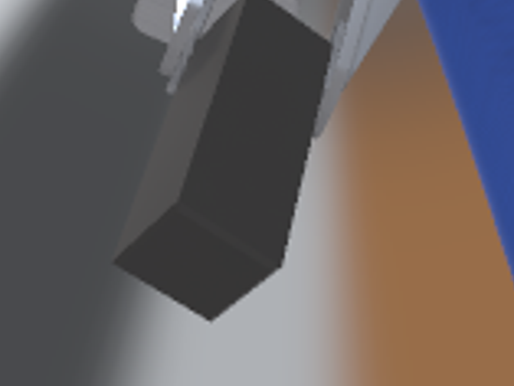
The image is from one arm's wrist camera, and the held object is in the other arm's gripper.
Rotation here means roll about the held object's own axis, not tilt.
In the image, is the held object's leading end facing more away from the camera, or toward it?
Toward

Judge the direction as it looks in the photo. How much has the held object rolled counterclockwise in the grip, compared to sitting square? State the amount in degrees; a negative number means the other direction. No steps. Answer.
-16

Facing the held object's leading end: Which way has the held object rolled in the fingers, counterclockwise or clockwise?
Clockwise
